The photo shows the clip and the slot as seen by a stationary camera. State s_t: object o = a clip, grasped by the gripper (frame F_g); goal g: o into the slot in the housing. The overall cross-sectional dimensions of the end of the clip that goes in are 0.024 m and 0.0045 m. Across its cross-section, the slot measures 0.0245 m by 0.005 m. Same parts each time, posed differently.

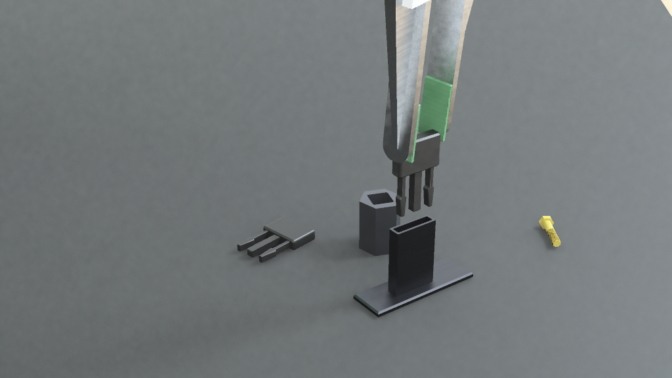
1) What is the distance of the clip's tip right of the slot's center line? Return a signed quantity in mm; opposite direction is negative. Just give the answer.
0.5

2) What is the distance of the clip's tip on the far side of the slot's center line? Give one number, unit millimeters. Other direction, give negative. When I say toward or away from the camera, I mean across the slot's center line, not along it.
-5.9

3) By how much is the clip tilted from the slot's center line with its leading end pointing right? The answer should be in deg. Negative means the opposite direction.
0.0

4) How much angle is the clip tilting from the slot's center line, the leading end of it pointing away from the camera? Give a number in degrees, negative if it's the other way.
0.0

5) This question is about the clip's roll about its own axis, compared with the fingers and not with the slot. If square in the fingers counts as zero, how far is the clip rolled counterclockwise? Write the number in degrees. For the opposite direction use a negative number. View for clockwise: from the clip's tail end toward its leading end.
-16.9
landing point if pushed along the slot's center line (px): (413, 229)

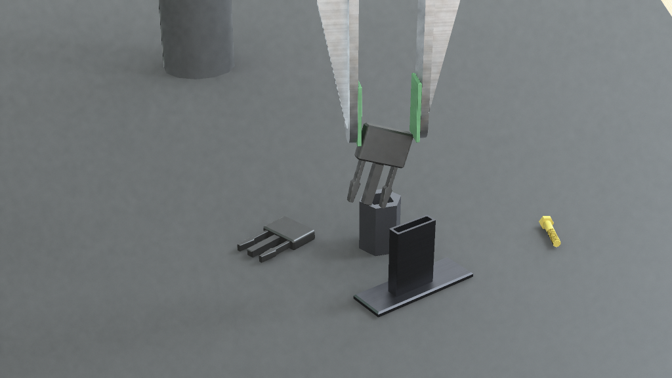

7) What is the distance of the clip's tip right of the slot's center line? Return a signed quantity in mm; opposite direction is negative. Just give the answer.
-25.8

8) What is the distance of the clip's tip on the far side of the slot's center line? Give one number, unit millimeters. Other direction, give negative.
-5.5

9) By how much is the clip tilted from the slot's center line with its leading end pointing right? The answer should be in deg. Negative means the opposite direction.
-15.6

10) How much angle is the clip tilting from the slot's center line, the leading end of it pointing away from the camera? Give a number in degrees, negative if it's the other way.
-13.5

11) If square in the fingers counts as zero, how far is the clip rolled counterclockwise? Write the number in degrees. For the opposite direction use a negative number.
9.5
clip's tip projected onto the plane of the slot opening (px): (365, 228)

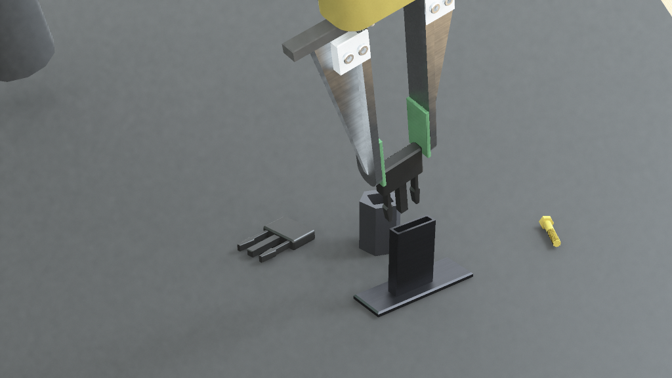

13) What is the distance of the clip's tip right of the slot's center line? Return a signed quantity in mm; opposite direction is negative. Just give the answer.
-6.1

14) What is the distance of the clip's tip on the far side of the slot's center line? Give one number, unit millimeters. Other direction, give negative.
5.7

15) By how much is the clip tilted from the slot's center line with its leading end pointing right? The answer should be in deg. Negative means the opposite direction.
3.9

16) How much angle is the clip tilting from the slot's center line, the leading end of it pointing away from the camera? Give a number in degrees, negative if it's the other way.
21.5

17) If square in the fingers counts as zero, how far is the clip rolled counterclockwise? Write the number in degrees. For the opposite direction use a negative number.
0.0
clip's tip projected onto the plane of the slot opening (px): (401, 218)
